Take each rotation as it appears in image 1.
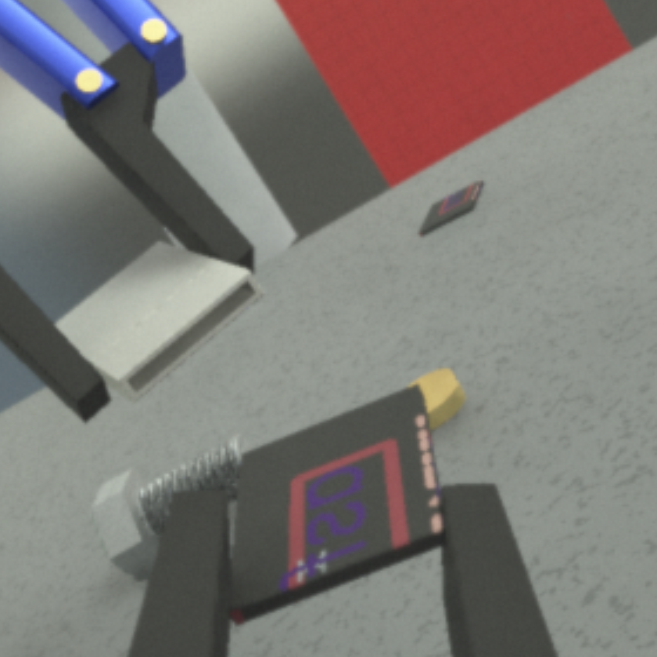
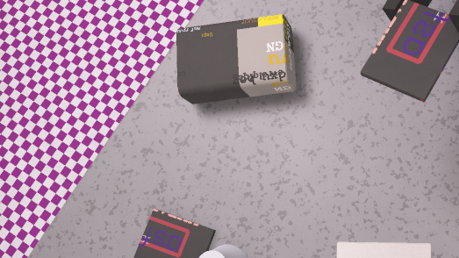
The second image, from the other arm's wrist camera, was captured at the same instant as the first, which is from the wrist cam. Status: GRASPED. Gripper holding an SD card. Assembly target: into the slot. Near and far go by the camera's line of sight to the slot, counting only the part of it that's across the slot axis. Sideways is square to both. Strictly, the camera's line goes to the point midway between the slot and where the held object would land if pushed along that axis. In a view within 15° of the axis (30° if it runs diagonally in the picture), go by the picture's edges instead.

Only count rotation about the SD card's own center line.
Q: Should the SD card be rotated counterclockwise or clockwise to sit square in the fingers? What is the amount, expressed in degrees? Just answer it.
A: Clockwise, 22.3 deg

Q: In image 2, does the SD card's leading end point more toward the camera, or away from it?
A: Toward
